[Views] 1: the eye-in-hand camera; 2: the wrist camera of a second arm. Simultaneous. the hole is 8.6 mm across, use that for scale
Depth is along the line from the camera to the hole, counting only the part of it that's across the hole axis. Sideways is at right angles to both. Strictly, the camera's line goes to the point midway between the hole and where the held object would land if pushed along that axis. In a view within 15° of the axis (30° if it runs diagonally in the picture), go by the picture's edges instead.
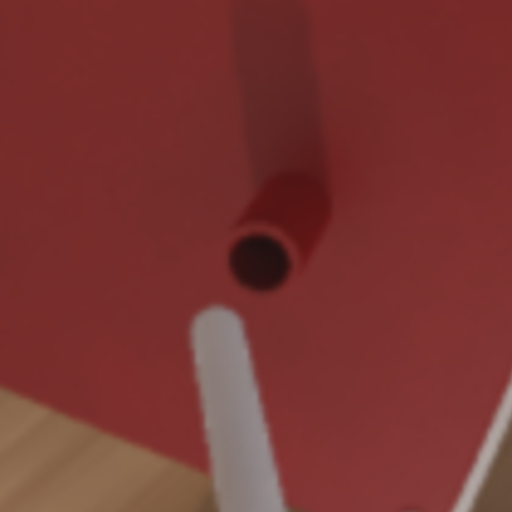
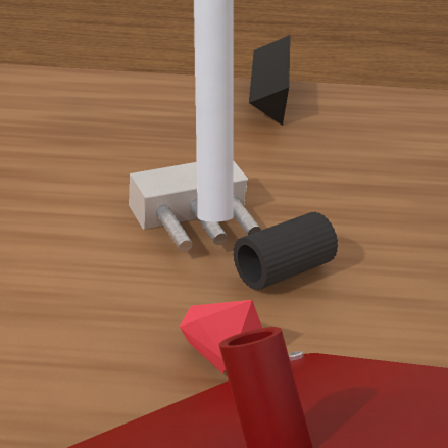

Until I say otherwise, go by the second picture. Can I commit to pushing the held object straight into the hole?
No. Tilt the held object's tail end 14 deg left and 13 deg to the far side, pivoting on its tip. Then guide it straight in.
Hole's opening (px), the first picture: (258, 263)
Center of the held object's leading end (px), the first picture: (216, 331)
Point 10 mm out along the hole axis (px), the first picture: (241, 289)
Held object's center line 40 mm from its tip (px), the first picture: (245, 479)
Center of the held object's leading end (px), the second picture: (215, 216)
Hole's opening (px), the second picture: (249, 336)
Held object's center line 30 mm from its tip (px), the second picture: (213, 44)
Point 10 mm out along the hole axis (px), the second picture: (235, 285)
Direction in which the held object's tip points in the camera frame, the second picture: [0.05, 0.93, 0.37]
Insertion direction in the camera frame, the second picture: [0.28, 0.95, 0.14]
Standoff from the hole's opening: 23.1 mm
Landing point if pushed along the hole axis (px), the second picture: (248, 337)
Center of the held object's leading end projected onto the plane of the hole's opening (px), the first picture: (258, 266)
